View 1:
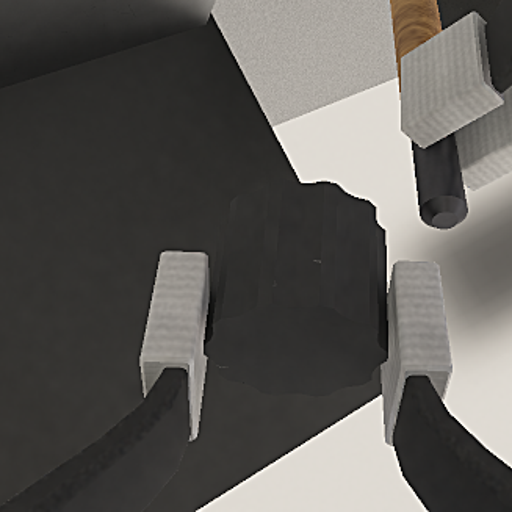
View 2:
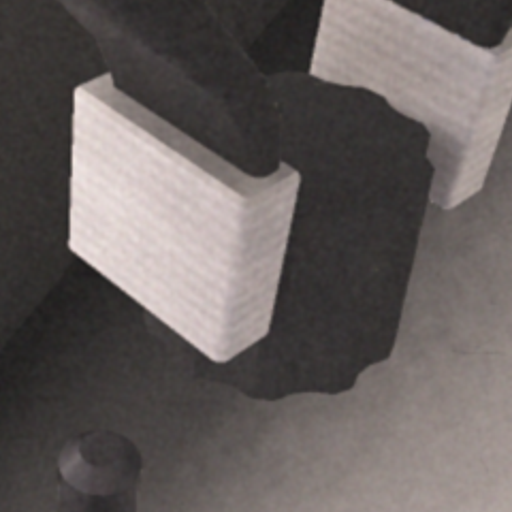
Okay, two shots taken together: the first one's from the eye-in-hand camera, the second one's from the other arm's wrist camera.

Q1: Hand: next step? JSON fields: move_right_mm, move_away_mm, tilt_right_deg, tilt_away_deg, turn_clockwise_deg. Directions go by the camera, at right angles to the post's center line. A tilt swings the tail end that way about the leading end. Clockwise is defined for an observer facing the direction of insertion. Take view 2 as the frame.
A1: {"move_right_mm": -15.0, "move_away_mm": -18.2, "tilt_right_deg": 2, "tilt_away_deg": -4, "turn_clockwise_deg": 0}
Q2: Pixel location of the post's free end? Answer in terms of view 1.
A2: (445, 220)
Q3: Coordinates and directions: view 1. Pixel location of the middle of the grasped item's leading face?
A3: (303, 231)
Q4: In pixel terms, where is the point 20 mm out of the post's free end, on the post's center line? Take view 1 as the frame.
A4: (459, 322)
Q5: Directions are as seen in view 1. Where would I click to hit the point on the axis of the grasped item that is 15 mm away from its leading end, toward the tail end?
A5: (297, 313)
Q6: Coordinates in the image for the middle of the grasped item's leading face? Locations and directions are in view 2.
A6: (269, 314)
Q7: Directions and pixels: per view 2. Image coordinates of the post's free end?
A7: (101, 449)
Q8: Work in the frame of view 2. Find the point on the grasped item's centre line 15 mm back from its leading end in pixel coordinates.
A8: (285, 194)
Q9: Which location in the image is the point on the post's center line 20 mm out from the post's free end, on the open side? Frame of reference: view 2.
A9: (110, 298)
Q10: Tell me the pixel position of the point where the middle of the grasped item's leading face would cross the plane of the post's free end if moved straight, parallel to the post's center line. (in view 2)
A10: (264, 339)
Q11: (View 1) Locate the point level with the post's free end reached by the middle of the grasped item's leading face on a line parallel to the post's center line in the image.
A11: (303, 213)
